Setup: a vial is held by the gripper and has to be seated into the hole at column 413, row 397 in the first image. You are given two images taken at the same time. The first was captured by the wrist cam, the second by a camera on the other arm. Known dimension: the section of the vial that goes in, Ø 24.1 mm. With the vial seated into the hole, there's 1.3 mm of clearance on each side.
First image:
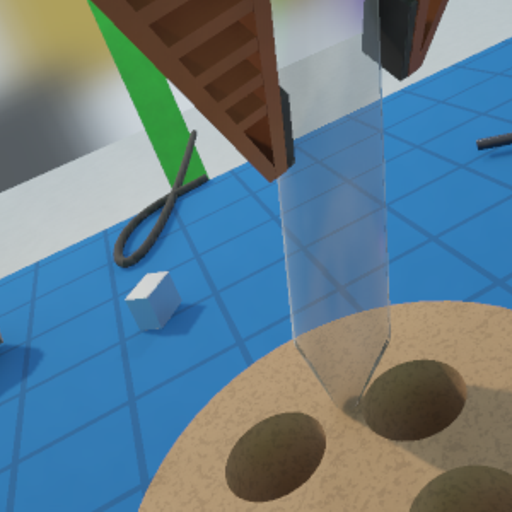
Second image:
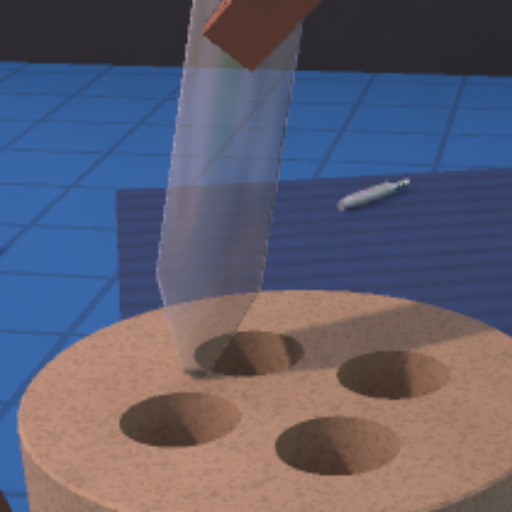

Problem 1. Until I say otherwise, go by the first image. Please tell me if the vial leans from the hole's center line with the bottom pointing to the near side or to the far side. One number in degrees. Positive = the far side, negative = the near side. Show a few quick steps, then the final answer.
If it were straight, the vial would be seen about 50° from end-on
It's seen about 45° from end-on
Its top leans 50 - 45 = 5° to the near side, so its bottom points to the far side
Final answer: 5
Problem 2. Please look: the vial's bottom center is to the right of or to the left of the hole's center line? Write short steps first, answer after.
Bottom at (346, 401), hole at (413, 397)
Gap along the axis ≈ 1.0 mm
Pushed straight in, it lands at (347, 404)
Its miss has a component of 64.1 px left
Scale that way ≈ 3.94 px/mm
Offset = 64.1 / 3.94 = 16.3 mm
Final answer: Left
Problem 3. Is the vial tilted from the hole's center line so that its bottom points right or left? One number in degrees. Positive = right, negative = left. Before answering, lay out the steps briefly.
Bottom at (346, 401)
50 mm back along its center line: (334, 233)
If it were straight, that would be at (278, 237)
The difference has a component of 53.9 px right
At about 4.25 px/mm, that's 53.9 / 4.25 = 12.7 mm
Its top leans asin(12.7 / 50) = 15° that way, so its bottom points left
Final answer: -15
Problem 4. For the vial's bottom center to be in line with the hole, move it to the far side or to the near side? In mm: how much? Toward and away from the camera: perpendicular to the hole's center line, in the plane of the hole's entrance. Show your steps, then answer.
The first image: bottom at (346, 401), hole at (413, 397)
The second image: bottom at (195, 372), hole at (249, 352)
Let g be the gap along the axis, d the offset away from the first image's camera, and s the offset to the right in the first image
s ≈ -16.3 mm
In the first image it looks 4.4 mm out along the axis: 0.75 g + 0.66 d + 0.04 s = 4.4
In the second image it looks -12.9 mm across the axis (right is positive): -0.9 d + 0.43 s = -12.9
Solving: g = 1.0 mm, d = 6.5 mm
Final answer: 6.5 mm to the near side
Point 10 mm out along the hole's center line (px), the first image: (401, 365)
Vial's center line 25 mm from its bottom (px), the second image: (210, 267)
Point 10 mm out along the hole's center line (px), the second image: (247, 314)
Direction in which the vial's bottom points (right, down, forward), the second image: [-0.18, 0.94, 0.28]
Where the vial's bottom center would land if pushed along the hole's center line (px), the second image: (195, 376)
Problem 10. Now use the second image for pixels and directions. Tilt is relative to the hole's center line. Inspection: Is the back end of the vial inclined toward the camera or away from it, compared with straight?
The back end is inclined 11° away from the camera.
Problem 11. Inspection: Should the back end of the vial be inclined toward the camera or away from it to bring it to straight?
The back end should be inclined 11° toward the camera.
